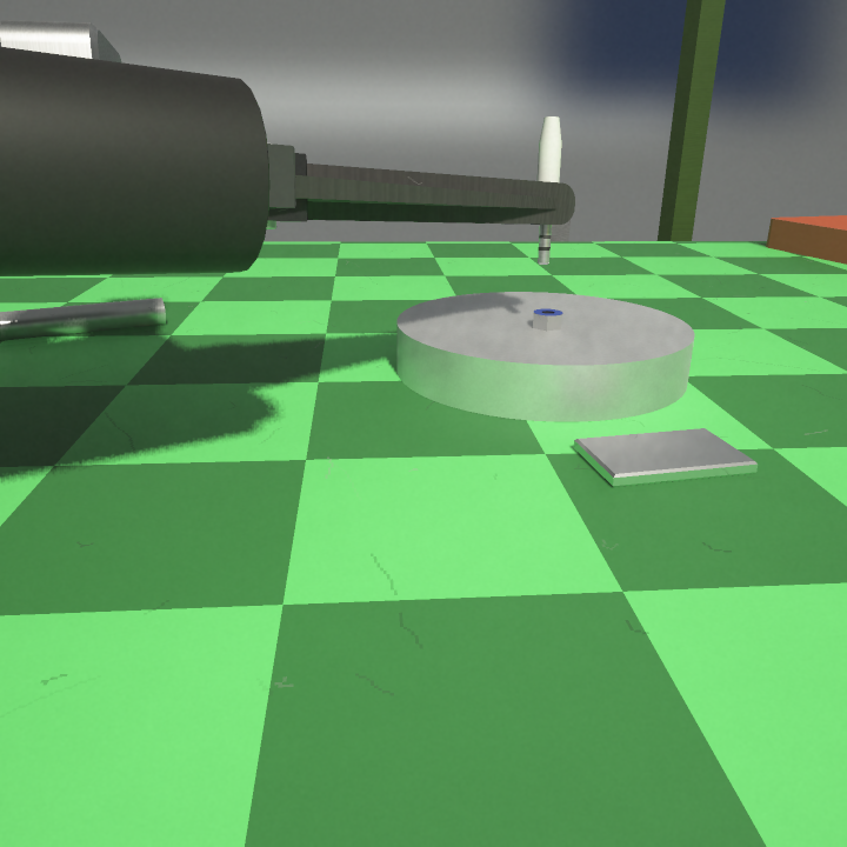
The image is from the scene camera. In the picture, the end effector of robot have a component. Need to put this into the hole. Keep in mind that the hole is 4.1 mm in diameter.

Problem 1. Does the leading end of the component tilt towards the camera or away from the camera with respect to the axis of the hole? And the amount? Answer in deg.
7° towards

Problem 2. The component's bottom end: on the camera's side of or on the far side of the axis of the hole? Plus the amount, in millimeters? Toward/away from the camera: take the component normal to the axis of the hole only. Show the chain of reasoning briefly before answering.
Leading end at (543, 264), hole at (548, 312)
Gap along the axis ≈ 15.2 mm
Pushed straight in, it lands at (540, 313)
Its miss has a component of 1.8 px towards the camera
Scale that way ≈ 0.74 px/mm
Offset = 1.8 / 0.74 = 2.4 mm
=> 2.4 mm to the camera's side
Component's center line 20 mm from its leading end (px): (547, 195)
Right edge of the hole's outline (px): (554, 312)
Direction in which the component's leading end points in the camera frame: [-0.02, 0.97, 0.25]
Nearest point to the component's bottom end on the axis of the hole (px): (551, 263)
